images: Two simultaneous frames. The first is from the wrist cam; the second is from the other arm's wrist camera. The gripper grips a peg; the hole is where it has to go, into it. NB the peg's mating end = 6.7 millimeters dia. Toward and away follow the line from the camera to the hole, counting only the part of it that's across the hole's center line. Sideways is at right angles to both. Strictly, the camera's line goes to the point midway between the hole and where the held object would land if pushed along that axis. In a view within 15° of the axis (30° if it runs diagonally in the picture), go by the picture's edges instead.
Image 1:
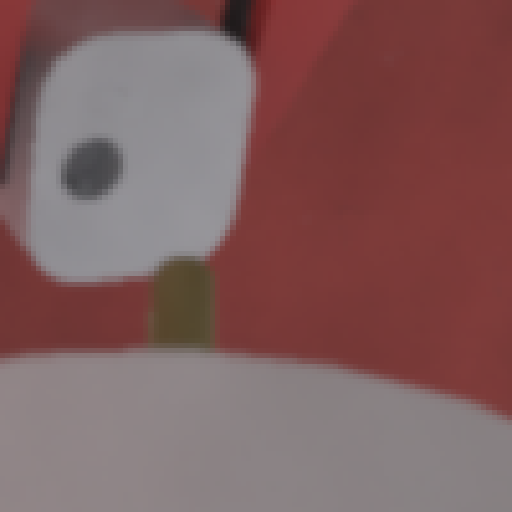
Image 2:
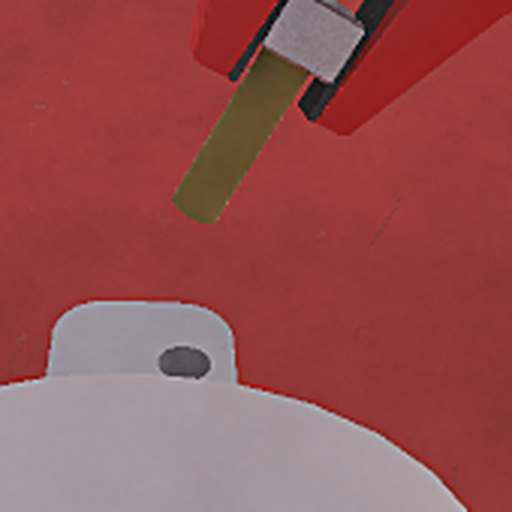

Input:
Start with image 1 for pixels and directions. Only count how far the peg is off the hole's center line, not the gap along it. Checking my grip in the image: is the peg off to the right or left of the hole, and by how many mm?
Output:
Left, 1 mm
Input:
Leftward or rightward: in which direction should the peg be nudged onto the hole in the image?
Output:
Rightward
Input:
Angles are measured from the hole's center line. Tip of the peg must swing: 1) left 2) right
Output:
1
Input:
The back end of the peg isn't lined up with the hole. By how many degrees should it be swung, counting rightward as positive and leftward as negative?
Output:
+22°
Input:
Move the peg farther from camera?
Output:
No
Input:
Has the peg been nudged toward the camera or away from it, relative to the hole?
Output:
Away from it
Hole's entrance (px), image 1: (92, 169)
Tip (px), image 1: (183, 282)
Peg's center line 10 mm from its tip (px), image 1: (181, 336)
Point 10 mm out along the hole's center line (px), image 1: (126, 207)
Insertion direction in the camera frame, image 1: [-0.41, -0.52, 0.75]
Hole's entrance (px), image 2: (184, 363)
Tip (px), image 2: (193, 209)
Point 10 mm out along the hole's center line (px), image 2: (188, 308)
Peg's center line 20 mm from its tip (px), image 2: (272, 83)
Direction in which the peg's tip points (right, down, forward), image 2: [-0.45, 0.70, 0.55]
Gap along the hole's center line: 25 mm
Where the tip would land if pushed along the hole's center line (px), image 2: (183, 357)
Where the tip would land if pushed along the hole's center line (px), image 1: (92, 180)
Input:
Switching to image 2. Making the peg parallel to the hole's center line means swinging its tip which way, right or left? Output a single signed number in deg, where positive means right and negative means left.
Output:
26
